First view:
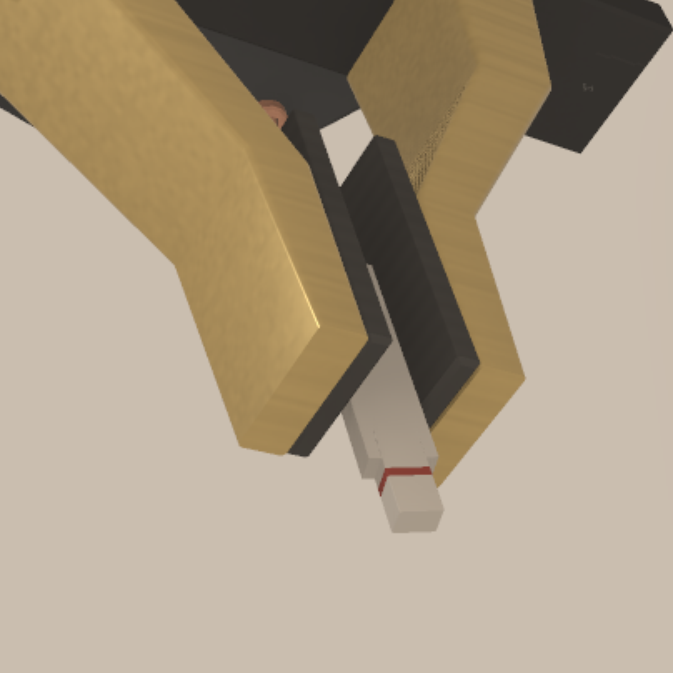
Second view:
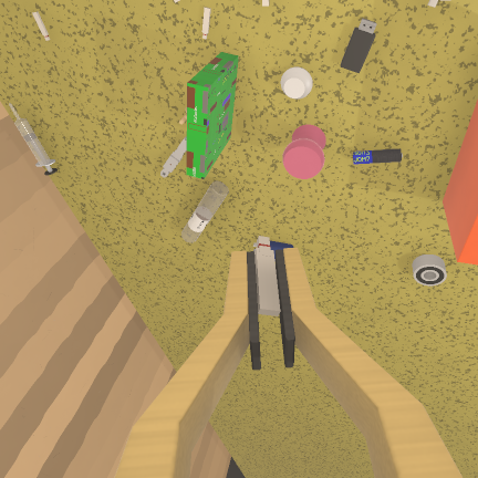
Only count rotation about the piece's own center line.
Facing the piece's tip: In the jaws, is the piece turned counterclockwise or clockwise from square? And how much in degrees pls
17.6° counterclockwise
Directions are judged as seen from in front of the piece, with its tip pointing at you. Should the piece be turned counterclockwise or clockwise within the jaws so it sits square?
Clockwise
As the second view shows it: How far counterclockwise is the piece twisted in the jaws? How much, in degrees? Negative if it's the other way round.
-17.6
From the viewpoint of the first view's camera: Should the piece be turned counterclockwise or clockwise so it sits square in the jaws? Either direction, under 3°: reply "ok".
Clockwise
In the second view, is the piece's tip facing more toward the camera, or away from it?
Away
